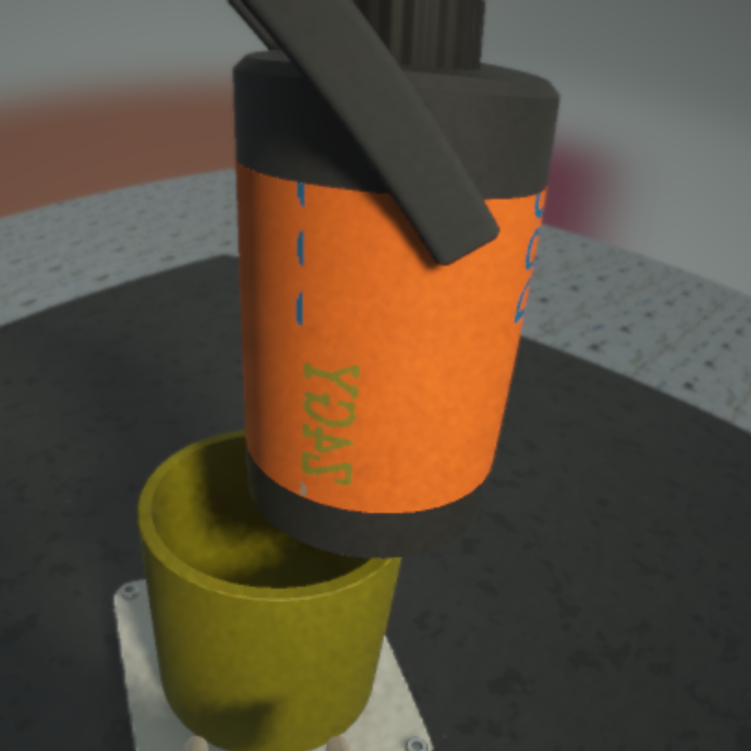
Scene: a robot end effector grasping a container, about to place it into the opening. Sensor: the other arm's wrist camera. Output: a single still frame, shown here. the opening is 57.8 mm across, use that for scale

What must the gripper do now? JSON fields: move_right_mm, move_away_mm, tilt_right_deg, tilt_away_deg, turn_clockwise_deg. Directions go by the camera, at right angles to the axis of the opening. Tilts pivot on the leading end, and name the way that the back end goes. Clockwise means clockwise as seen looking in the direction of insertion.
{"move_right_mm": -20.8, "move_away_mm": 3.8, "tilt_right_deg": 2, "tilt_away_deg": 0, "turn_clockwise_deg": 0}
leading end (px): x=365, y=484
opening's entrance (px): x=273, y=501
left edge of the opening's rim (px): x=154, y=493
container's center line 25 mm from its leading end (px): x=374, y=387
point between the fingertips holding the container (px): x=421, y=198
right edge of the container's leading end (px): x=471, y=493
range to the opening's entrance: 17.3 cm
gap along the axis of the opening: 10.5 mm
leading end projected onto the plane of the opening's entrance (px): x=360, y=519
